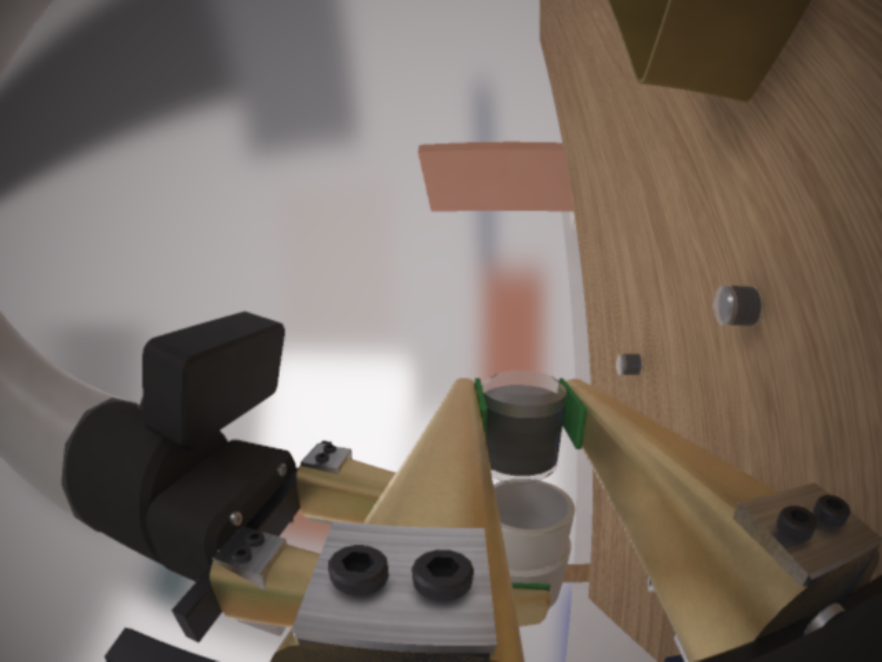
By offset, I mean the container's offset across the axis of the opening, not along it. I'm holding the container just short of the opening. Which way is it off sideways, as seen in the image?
Left.

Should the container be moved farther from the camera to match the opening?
No
